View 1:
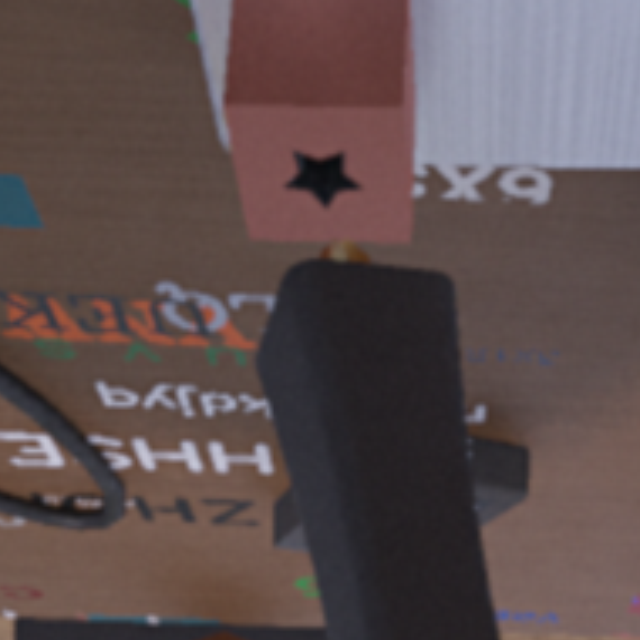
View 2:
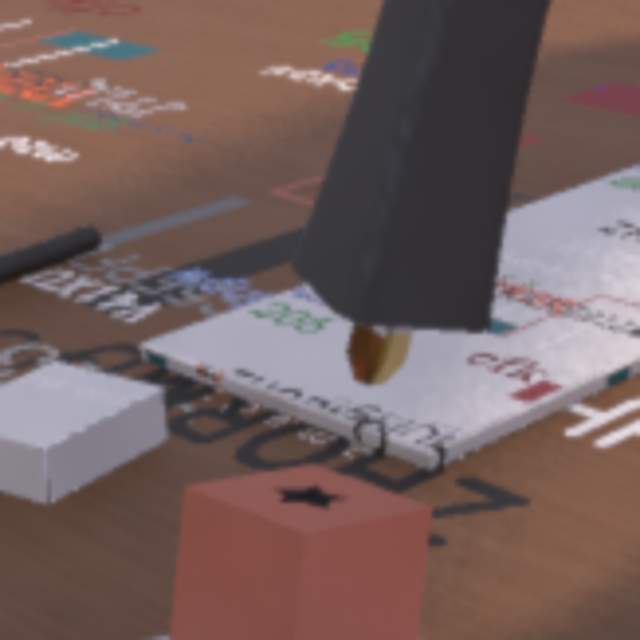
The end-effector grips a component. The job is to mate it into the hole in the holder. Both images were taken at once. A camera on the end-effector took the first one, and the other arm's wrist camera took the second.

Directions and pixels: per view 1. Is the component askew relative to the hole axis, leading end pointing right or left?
Left

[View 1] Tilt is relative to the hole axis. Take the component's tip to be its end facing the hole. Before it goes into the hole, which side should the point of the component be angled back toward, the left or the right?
It should be angled back toward the right.
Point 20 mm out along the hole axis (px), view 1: (311, 342)

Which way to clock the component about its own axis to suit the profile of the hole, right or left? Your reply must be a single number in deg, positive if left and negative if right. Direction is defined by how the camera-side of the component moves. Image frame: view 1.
21

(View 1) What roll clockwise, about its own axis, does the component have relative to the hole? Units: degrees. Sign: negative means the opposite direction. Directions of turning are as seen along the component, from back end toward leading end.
21
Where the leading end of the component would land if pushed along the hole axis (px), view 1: (343, 147)
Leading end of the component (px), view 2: (367, 381)
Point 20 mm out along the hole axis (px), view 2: (329, 301)
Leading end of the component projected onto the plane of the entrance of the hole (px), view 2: (354, 498)

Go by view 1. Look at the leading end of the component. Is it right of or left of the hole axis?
Right

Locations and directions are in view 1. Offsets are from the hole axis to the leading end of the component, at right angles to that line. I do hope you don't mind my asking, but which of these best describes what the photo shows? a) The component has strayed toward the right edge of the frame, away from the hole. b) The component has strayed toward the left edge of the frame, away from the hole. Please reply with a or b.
a
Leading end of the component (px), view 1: (338, 247)
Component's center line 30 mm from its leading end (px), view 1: (389, 515)
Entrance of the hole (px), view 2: (309, 496)

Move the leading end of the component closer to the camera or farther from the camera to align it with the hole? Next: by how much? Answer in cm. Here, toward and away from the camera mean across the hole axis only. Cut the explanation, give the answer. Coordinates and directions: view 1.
Farther, 0.43 cm

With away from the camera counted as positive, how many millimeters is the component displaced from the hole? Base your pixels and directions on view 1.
-4.3 mm
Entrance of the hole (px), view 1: (322, 177)
